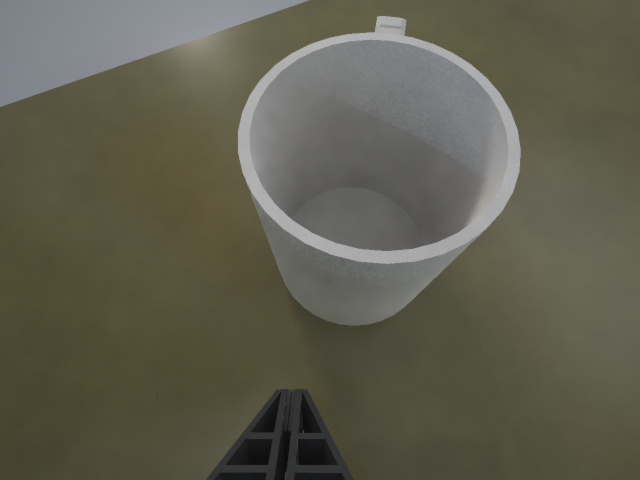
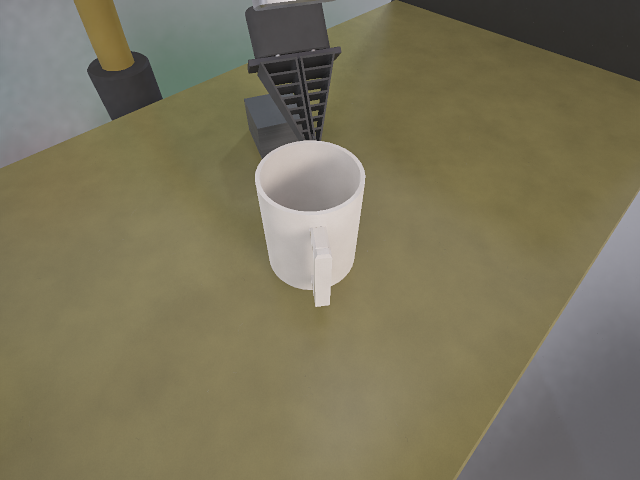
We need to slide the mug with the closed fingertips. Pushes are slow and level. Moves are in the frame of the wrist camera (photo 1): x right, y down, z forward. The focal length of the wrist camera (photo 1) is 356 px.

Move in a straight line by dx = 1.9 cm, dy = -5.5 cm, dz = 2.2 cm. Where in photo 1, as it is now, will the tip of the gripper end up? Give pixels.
[346, 242]

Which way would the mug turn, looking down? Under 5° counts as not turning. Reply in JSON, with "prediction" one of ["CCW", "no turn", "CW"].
{"prediction": "no turn"}

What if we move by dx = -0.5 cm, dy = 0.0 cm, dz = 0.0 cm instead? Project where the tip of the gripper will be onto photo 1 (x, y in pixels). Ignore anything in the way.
[276, 408]

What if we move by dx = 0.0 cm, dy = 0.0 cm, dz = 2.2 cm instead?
[297, 382]
